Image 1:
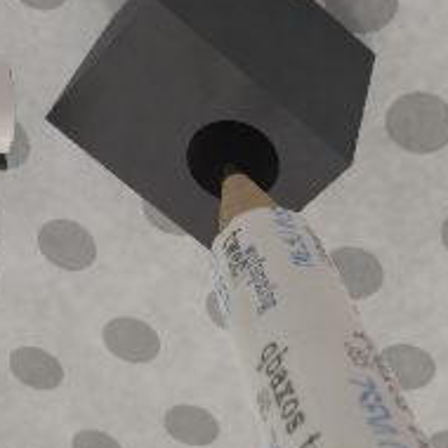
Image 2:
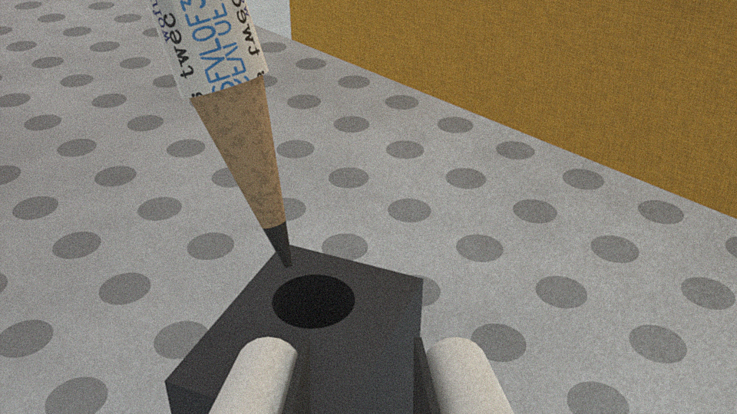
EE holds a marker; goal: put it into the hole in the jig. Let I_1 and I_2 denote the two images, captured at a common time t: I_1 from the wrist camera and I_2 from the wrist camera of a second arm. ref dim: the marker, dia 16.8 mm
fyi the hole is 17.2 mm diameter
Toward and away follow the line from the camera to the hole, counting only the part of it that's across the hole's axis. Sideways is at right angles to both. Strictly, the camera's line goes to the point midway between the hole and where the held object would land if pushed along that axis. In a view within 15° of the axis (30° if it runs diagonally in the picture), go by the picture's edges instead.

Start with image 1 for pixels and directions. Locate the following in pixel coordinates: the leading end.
[229, 167]
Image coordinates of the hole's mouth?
[232, 161]
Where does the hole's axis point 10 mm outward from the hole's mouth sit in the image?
[221, 191]
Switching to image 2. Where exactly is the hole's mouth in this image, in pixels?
[313, 300]
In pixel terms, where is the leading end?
[288, 266]
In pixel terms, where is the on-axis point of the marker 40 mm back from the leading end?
[221, 72]
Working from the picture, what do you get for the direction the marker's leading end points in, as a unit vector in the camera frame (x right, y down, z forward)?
[0.28, 0.91, 0.29]
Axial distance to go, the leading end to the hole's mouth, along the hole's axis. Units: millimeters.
9 mm
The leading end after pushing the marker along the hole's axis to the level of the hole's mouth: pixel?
[291, 300]
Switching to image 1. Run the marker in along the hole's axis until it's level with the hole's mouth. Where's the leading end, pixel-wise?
[239, 141]
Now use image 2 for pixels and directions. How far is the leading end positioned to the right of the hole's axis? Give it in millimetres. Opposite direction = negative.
-5
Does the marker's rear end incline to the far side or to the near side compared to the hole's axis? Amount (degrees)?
far side, 17 degrees
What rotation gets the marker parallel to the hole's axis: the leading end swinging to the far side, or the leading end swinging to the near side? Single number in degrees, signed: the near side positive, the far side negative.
-17
